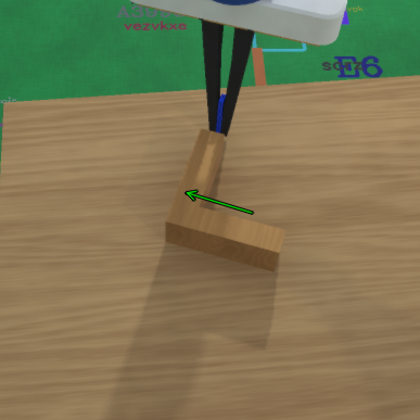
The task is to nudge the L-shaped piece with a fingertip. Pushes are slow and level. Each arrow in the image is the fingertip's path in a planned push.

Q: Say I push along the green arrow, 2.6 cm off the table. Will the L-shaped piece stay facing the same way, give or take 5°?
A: Yes
